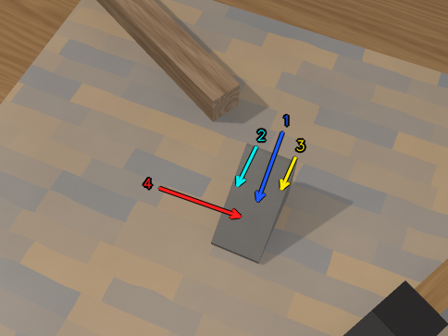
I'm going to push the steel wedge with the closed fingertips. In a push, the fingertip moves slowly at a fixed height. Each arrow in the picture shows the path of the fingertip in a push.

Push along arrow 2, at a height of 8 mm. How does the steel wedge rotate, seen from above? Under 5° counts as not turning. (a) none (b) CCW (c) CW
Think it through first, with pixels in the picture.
The push goes from (256, 147) to (237, 185).
In the picture, it goes mostly down.
The center of mass is at (256, 198).
The push's line passes left of the center of mass.
Pushing down, left of the center of mass, turns it counterclockwise.
Answer: b
